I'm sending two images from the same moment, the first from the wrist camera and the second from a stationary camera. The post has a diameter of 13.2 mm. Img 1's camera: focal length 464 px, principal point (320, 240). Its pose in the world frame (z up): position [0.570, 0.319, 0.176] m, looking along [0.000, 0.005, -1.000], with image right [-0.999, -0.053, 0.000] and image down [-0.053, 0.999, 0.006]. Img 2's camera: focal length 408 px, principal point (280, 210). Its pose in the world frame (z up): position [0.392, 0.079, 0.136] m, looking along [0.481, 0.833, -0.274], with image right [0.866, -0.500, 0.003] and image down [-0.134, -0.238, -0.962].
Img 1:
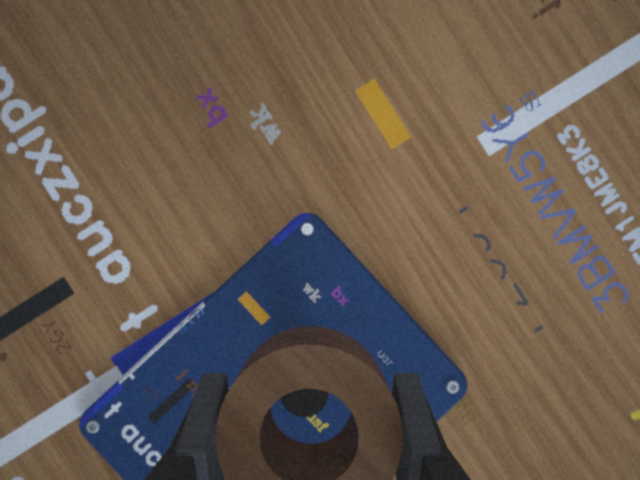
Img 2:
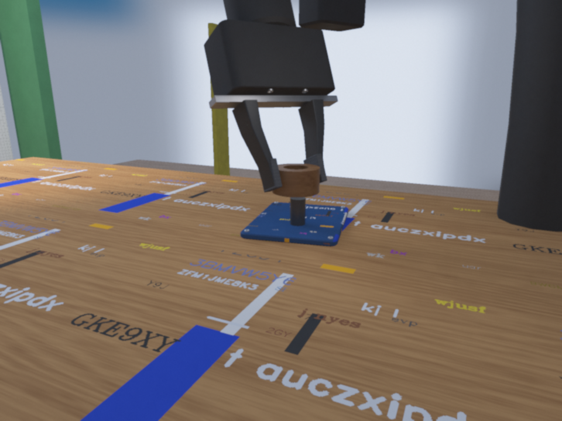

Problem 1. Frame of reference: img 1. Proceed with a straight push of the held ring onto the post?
Yes. It's lined up and straight, so slide it straight on.

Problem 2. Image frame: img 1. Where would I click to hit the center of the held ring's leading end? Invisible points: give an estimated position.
(311, 402)

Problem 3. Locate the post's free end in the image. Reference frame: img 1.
(303, 392)

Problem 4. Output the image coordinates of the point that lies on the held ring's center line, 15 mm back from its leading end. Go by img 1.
(309, 426)

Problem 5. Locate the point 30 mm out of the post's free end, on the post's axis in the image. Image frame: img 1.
(298, 442)

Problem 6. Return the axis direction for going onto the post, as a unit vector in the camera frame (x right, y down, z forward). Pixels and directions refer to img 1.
[0.00, -0.01, 1.00]

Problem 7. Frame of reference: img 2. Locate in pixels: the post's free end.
(297, 198)

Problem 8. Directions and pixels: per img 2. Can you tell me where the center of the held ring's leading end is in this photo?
(295, 191)

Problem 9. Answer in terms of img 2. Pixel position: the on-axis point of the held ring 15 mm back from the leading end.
(295, 174)

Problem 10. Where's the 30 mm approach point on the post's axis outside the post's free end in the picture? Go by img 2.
(298, 162)

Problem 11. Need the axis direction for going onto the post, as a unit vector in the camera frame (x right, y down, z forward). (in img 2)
[0.00, 0.96, 0.27]

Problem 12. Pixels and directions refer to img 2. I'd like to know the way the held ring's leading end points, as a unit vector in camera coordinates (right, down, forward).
[0.00, 0.96, 0.27]

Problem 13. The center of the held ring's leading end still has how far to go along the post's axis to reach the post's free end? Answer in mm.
5.5 mm

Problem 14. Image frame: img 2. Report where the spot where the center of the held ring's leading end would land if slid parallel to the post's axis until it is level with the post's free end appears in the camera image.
(295, 198)

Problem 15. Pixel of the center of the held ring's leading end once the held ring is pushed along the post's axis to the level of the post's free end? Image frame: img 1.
(311, 395)

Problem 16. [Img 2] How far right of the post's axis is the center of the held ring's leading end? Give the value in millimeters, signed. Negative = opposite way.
-2.1
